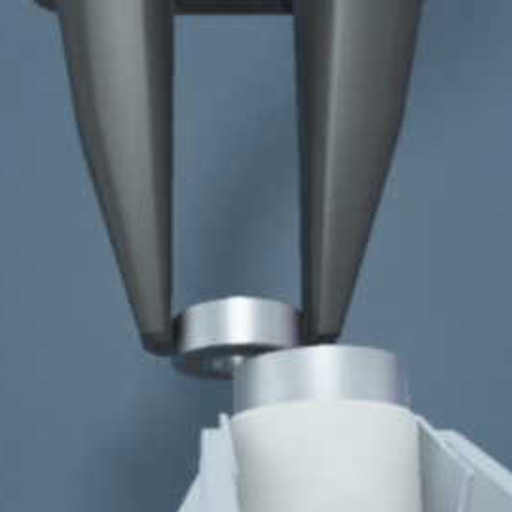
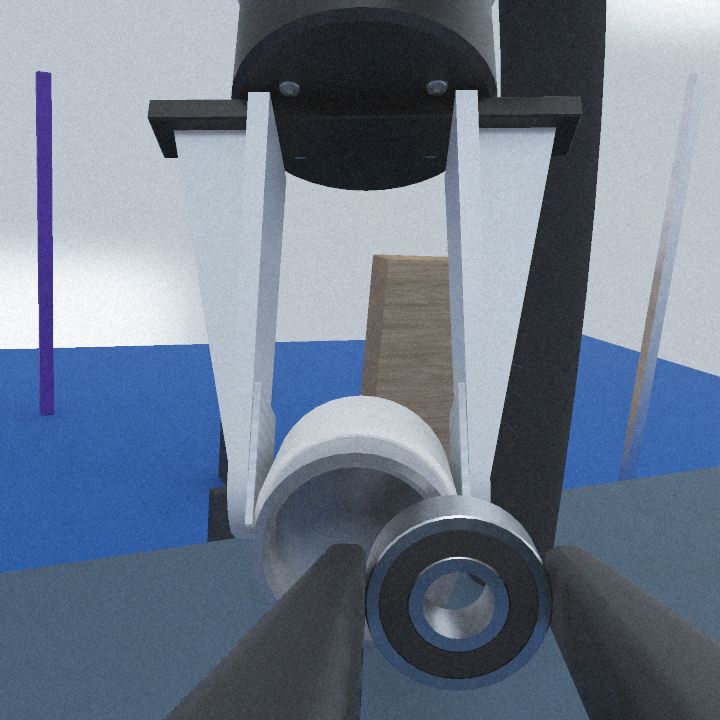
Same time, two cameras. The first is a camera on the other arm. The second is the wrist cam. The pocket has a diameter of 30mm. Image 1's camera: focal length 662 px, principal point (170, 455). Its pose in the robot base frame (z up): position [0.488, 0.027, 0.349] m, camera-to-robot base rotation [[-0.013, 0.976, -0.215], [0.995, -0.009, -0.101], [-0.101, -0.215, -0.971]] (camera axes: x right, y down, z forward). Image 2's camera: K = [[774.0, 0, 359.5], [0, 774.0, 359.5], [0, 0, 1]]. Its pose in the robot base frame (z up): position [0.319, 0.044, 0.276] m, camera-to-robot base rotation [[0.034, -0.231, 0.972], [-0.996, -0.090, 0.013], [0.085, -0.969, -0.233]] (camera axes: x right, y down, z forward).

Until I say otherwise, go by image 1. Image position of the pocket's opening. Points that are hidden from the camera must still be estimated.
(317, 372)

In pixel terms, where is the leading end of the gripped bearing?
(238, 364)

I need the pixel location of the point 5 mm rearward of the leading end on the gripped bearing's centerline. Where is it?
(238, 341)

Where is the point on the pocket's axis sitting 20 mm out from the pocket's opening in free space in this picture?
(314, 282)

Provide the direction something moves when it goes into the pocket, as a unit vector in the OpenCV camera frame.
[-0.01, 0.99, -0.15]

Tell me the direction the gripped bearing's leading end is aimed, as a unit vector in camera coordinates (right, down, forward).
[0.00, 0.99, -0.15]

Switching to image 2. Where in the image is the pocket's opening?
(355, 553)

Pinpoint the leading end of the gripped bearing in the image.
(452, 578)

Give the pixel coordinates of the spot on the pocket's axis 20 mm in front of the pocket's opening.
(351, 610)

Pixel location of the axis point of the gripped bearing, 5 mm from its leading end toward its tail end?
(455, 592)

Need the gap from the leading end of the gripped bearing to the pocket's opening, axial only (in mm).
3 mm

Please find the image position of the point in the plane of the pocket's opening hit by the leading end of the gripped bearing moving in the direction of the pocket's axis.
(451, 571)

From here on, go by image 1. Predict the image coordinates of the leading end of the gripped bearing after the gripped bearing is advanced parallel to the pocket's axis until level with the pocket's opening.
(238, 376)

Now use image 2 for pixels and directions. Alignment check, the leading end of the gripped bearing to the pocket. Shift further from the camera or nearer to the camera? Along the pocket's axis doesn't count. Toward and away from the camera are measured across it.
nearer

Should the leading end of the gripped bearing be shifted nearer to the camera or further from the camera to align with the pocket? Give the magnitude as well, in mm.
nearer, 4 mm

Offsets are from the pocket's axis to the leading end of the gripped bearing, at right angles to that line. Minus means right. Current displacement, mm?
-16 mm

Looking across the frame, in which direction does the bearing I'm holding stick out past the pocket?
To the right.

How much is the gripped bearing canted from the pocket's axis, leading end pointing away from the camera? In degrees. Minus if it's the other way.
0

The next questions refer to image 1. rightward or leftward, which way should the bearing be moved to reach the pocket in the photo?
rightward

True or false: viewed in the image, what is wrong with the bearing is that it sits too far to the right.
False
